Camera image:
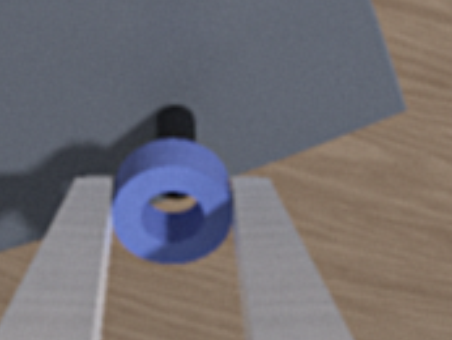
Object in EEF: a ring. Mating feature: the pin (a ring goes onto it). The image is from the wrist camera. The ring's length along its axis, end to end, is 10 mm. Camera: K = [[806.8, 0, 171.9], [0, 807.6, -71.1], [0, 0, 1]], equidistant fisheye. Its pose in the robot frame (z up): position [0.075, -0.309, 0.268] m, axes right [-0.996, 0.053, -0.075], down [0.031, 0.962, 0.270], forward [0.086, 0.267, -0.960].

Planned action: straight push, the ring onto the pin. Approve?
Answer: Yes. It's lined up and straight, so slide it straight on.
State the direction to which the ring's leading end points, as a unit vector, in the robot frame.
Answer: [0.08, 0.03, -1.00]
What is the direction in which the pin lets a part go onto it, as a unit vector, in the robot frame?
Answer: [0.08, 0.03, -1.00]
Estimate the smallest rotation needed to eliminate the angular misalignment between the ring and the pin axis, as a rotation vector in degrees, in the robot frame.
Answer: [0, 0, 0]
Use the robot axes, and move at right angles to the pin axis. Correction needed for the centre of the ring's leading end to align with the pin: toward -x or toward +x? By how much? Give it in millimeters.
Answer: 0.7 mm -x
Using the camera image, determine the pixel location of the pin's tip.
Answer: (175, 186)
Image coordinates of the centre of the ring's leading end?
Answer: (172, 187)
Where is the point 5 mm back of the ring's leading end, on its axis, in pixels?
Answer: (172, 202)
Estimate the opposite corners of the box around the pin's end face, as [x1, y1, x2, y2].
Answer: [162, 175, 189, 197]
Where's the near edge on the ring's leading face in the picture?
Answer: (172, 138)
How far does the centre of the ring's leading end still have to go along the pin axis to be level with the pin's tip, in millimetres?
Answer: 0.2 mm
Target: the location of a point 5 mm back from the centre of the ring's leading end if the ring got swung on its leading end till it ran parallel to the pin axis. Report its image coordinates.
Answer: (172, 202)
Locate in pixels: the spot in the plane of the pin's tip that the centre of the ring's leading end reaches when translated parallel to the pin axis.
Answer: (172, 187)
